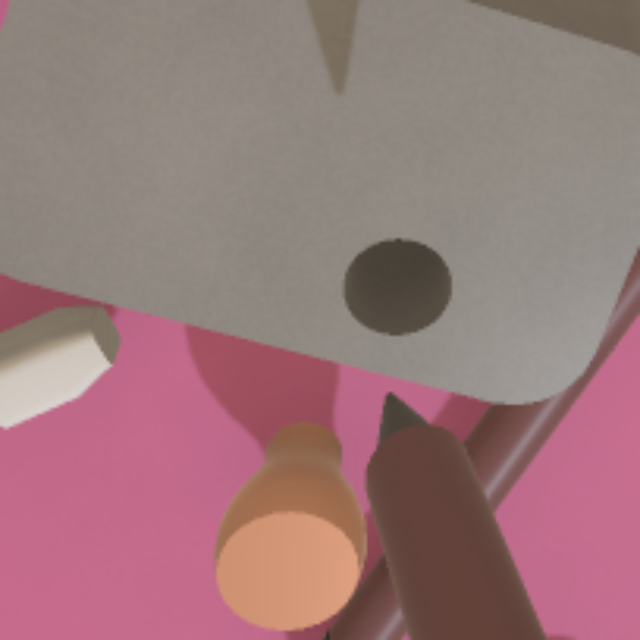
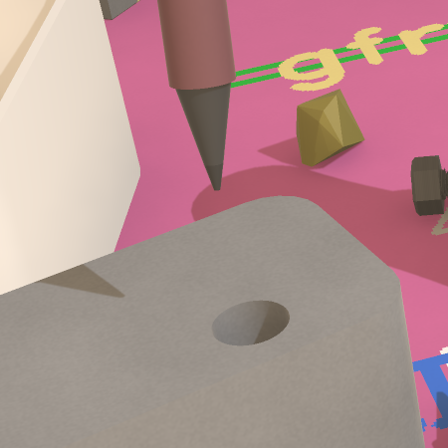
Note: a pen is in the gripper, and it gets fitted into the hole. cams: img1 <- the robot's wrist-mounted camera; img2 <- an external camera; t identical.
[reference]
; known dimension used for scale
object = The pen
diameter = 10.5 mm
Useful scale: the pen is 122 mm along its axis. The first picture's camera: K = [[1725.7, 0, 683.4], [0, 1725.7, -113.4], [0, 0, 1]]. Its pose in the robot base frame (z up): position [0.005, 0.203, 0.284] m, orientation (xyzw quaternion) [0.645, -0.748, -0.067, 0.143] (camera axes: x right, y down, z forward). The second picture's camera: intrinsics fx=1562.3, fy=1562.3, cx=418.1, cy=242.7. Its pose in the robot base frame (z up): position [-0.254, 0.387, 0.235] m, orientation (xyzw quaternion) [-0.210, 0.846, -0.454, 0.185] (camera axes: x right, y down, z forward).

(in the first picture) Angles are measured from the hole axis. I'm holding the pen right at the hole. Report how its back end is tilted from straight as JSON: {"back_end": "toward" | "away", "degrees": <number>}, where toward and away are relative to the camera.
{"back_end": "toward", "degrees": 8}

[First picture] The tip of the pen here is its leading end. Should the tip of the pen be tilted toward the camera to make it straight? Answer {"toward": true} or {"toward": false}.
{"toward": true}

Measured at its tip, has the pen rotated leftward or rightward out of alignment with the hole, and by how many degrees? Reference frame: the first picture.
Leftward, 10°

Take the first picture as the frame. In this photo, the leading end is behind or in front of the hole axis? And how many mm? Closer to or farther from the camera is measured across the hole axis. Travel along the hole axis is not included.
1.1 mm in front
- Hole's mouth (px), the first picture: (397, 287)
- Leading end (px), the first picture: (389, 397)
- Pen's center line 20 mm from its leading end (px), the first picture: (421, 485)
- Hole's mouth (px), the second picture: (250, 322)
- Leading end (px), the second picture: (217, 189)
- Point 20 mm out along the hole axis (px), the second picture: (228, 220)
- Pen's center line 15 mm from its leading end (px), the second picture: (204, 98)
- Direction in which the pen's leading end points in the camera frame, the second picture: [0.09, 0.94, 0.32]
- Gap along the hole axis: 25.5 mm
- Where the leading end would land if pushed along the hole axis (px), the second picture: (245, 320)
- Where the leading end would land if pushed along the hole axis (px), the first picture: (397, 279)

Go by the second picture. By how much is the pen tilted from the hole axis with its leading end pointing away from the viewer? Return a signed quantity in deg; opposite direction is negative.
-12

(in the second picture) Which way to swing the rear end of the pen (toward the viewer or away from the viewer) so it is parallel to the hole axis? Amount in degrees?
12 deg toward
